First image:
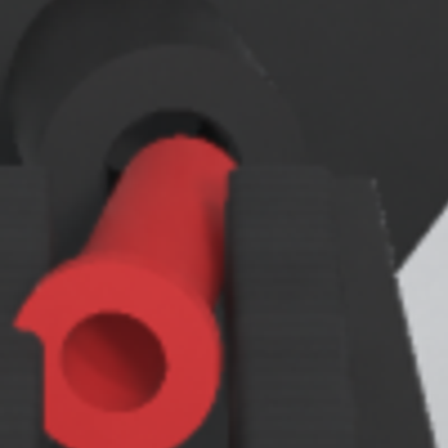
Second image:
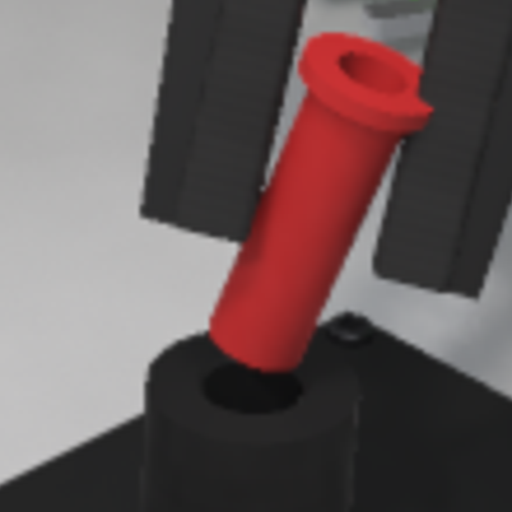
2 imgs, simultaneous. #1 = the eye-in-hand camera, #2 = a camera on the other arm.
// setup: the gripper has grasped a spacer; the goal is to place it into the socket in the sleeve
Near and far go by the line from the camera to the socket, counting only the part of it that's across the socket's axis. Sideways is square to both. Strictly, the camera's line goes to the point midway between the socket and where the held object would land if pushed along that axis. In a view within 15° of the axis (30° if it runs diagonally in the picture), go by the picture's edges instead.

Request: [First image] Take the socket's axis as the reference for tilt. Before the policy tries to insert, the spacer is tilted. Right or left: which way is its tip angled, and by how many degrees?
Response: Right, 16 degrees
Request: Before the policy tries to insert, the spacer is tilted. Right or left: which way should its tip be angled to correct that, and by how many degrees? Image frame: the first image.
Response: Left, 16 degrees
